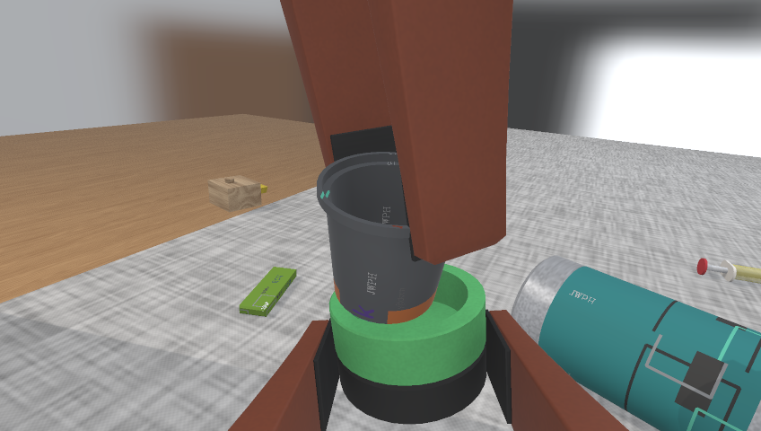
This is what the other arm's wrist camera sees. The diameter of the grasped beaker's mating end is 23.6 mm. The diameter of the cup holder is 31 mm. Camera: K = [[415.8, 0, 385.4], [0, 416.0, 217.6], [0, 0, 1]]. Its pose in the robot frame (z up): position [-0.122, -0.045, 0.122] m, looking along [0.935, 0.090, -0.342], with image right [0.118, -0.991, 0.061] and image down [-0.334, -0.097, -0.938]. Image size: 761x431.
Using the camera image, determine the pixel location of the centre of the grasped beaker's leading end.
[385, 285]

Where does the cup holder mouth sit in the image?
[406, 292]

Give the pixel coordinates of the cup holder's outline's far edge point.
[402, 266]

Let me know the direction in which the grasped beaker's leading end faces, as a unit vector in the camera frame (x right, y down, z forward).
[-0.07, 0.83, 0.55]

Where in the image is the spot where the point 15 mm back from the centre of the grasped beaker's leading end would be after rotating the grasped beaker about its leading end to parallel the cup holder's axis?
[378, 225]

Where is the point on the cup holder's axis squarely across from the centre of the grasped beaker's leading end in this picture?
[404, 272]

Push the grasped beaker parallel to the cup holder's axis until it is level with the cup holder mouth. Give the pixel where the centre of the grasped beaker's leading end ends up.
[387, 307]

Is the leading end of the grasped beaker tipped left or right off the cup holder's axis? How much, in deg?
9° left

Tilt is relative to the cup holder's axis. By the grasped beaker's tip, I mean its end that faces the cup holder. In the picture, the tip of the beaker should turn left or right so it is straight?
right

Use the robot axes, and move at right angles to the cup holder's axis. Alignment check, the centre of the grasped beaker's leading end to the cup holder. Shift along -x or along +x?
+x

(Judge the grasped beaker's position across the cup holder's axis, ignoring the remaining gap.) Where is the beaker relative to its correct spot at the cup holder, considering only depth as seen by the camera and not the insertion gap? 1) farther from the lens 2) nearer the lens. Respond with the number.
2

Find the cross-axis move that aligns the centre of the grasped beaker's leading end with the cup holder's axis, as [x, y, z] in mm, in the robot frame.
[6.7, -4.0, 0.6]

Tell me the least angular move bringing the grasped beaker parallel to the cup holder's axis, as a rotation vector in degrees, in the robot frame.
[-11, 13, -2]

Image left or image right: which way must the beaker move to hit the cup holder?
Image right

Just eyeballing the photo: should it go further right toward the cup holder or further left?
It should go further right.

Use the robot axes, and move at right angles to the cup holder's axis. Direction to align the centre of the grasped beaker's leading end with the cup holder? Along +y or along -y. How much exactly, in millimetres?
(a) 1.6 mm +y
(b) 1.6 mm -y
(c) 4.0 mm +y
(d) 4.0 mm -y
d

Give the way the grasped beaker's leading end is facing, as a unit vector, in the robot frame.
[0.23, 0.04, -0.97]

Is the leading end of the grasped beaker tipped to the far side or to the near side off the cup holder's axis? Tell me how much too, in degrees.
15° to the far side

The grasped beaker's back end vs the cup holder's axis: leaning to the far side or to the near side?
near side

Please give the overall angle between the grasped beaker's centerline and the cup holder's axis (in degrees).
17
